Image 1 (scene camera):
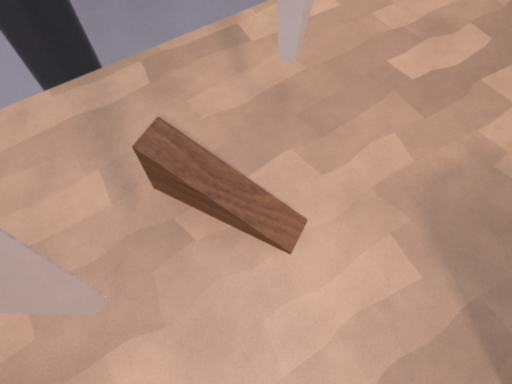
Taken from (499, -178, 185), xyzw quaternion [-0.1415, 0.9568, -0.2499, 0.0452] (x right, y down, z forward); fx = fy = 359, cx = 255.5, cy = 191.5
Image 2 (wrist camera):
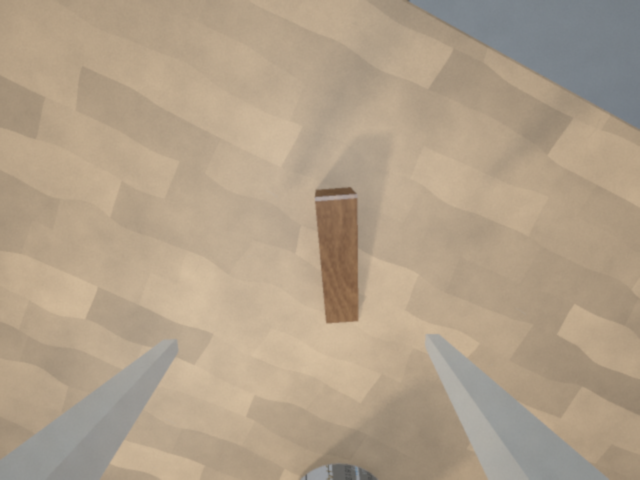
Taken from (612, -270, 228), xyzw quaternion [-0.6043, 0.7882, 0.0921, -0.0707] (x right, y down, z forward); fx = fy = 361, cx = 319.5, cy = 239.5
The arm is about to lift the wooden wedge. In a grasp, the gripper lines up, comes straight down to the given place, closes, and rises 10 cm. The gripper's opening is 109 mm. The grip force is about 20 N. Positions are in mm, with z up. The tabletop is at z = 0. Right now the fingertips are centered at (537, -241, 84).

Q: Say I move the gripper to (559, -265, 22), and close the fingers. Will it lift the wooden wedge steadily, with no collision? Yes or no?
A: Yes

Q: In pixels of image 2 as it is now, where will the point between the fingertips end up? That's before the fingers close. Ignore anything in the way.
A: (335, 246)
